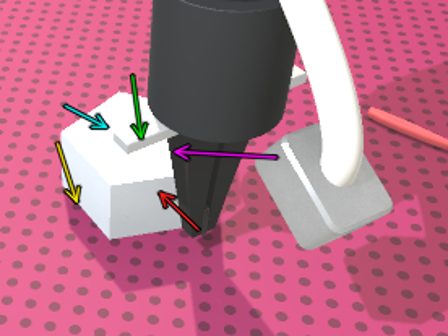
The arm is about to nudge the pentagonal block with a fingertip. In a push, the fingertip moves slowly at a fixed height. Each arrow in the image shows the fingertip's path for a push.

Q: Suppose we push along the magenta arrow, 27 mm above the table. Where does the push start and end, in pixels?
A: From (276, 157) to (175, 151)

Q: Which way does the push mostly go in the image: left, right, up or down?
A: left

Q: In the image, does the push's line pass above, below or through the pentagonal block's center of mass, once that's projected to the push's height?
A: Through it

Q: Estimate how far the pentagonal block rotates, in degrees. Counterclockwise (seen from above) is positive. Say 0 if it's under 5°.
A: 0
